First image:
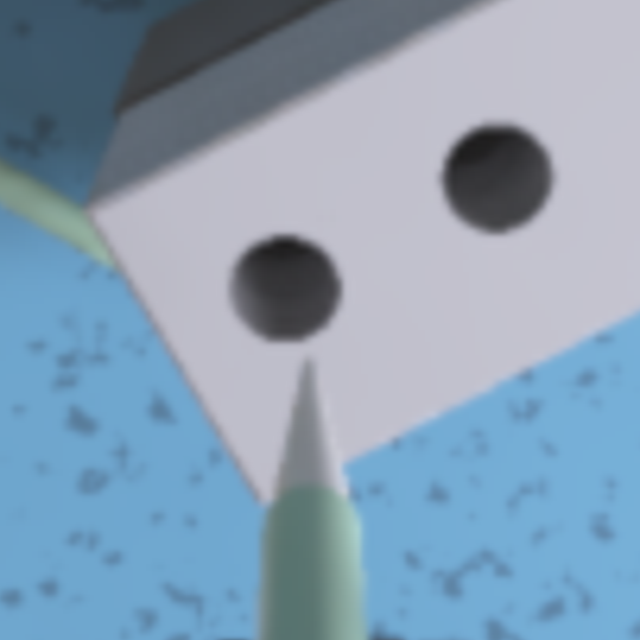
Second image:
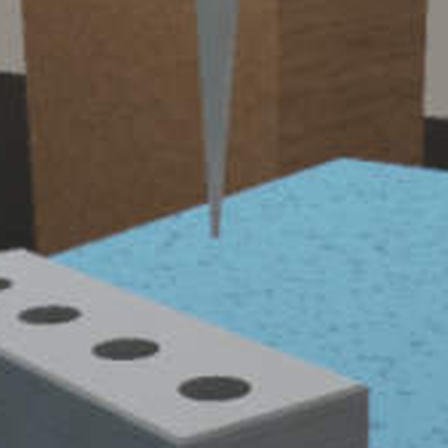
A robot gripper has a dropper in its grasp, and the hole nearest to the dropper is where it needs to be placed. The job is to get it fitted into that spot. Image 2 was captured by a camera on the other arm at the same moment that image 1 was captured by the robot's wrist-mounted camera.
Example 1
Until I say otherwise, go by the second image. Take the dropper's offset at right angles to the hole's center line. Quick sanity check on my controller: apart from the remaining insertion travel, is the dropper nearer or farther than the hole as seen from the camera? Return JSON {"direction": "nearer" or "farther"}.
{"direction": "farther"}
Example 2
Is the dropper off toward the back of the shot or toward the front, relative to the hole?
Toward the back
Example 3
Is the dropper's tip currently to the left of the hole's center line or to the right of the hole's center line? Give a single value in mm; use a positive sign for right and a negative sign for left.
0
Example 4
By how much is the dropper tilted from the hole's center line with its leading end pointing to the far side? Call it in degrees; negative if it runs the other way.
+1.1
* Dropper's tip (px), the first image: (309, 364)
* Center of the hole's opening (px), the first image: (285, 289)
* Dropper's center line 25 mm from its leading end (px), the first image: (310, 471)
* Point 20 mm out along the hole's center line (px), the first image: (288, 348)
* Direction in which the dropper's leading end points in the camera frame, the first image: [-0.10, -0.33, 0.94]
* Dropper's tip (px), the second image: (215, 237)
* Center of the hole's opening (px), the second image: (214, 388)
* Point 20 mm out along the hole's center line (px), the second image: (211, 255)
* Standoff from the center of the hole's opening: 22 mm
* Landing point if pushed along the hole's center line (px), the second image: (217, 383)
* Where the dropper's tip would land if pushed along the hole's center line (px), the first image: (304, 296)
